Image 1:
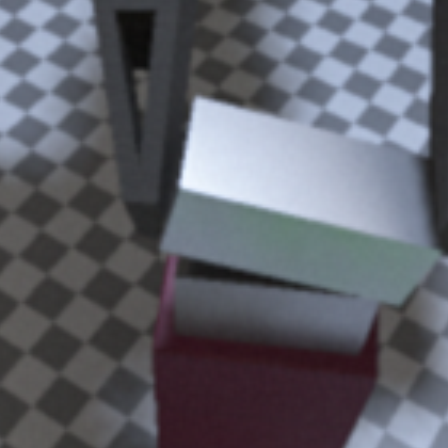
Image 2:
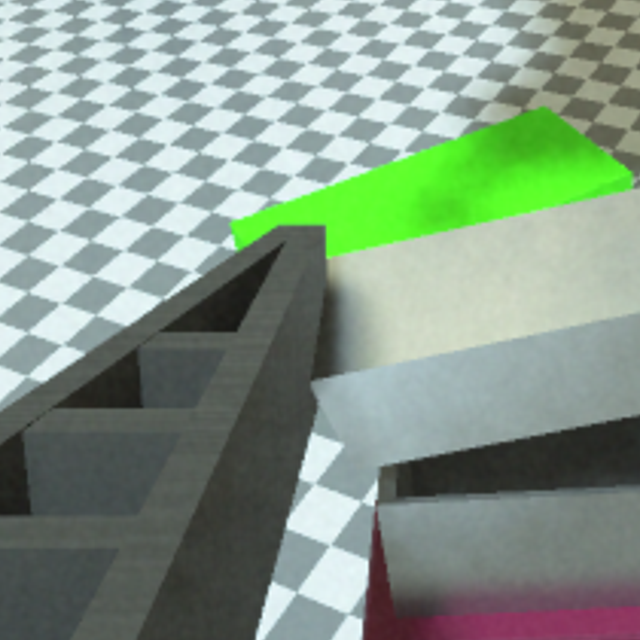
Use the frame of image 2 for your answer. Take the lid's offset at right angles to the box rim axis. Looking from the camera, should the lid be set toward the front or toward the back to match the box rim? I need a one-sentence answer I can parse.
It should be set toward the front.
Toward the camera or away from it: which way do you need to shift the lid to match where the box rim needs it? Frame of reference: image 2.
Toward
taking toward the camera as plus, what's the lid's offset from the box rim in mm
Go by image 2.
-2.2 mm
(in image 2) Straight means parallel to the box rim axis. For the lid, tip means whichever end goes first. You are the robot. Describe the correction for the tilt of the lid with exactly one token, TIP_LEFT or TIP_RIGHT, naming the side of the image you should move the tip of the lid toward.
TIP_LEFT
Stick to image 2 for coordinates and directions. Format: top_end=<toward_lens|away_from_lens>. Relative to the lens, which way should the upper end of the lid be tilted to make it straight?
top_end=away_from_lens
